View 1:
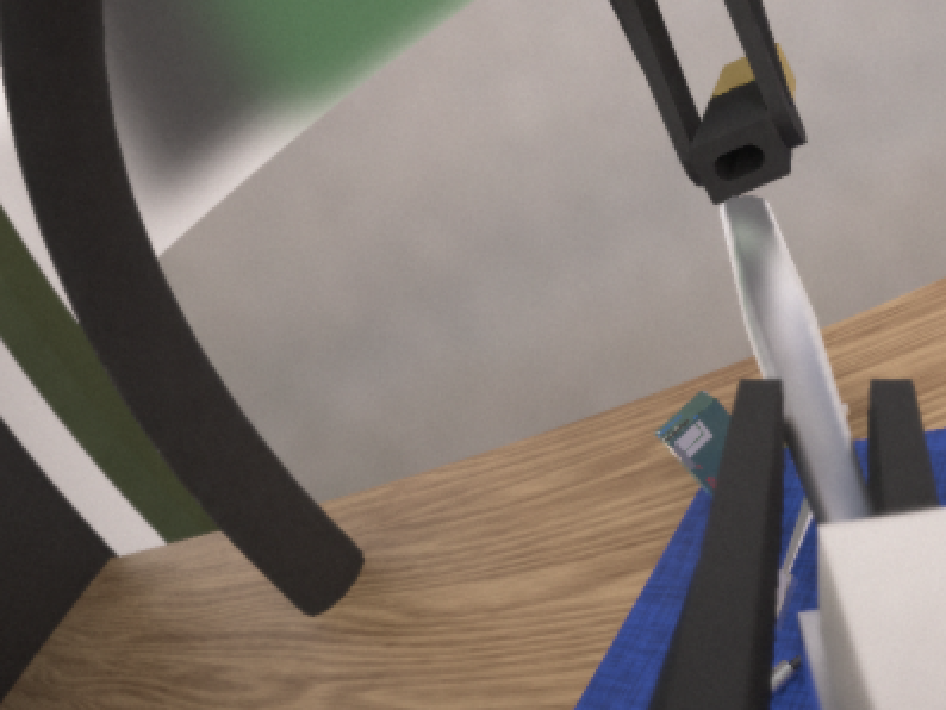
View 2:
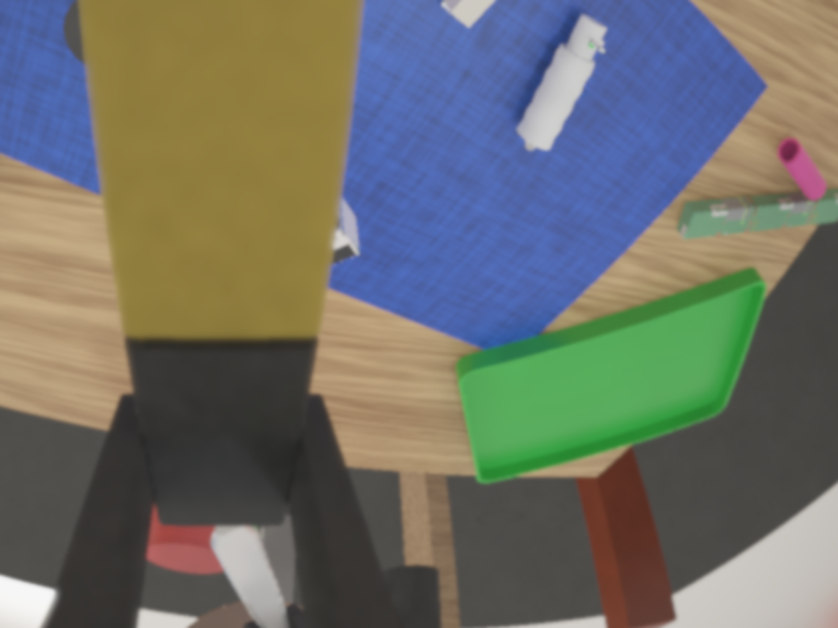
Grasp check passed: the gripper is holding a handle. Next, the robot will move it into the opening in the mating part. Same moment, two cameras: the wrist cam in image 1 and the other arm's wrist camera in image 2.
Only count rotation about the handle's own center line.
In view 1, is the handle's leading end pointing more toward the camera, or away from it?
Away
